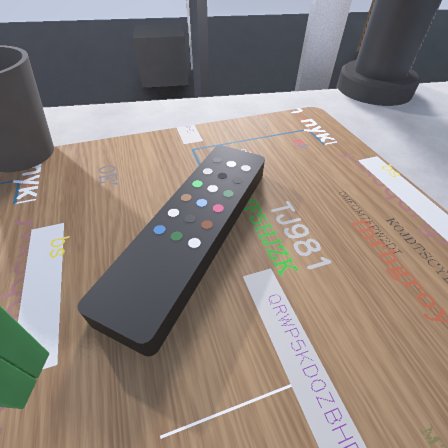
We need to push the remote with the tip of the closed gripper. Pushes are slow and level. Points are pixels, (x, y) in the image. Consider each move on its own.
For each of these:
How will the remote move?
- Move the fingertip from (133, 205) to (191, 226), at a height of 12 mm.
It slides, and turns counterclockwise by about 20° (seen from above).
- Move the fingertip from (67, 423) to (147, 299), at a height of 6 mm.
It slides along with almost no turn.
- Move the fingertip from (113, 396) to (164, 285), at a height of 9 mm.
It slides along with almost no turn.
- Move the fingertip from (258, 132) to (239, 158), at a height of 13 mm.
It slides along with almost no turn.
